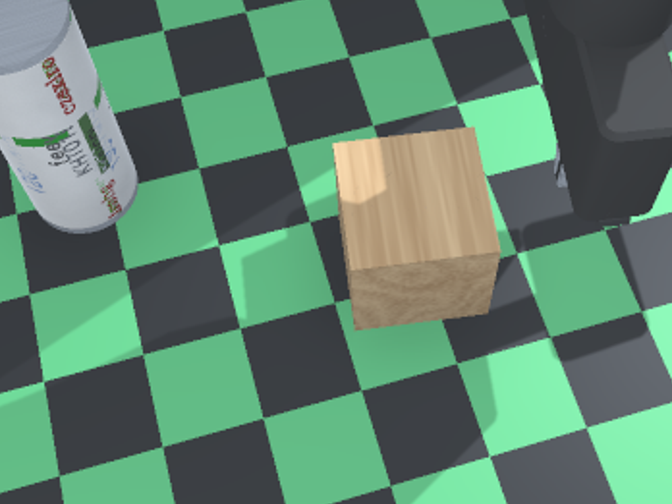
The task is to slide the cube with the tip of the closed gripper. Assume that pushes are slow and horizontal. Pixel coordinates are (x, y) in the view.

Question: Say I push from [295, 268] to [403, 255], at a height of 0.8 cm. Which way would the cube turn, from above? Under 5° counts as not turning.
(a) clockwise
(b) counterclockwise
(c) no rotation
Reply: c
